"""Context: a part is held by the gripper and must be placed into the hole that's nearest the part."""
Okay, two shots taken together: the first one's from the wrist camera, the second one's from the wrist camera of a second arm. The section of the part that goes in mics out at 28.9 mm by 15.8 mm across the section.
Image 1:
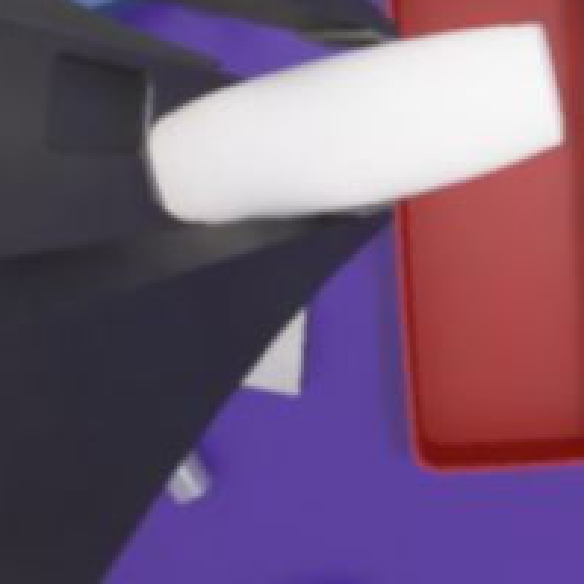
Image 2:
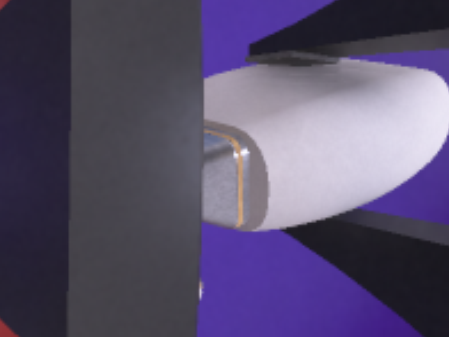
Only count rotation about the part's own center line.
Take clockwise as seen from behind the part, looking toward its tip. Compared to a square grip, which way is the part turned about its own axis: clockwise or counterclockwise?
Counterclockwise
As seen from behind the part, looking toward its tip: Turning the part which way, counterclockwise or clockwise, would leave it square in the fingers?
Clockwise
